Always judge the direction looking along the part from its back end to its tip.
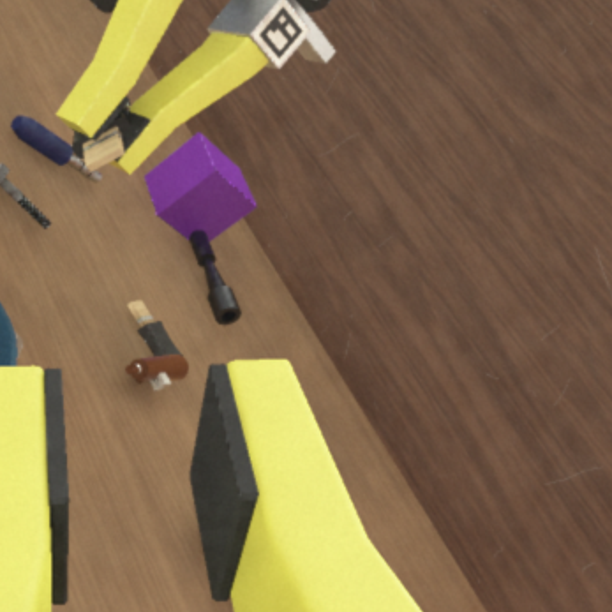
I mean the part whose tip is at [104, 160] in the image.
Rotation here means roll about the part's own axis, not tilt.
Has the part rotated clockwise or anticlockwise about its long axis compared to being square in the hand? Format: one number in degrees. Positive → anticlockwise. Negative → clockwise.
12
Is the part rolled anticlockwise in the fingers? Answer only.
yes
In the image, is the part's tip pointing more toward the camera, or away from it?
toward
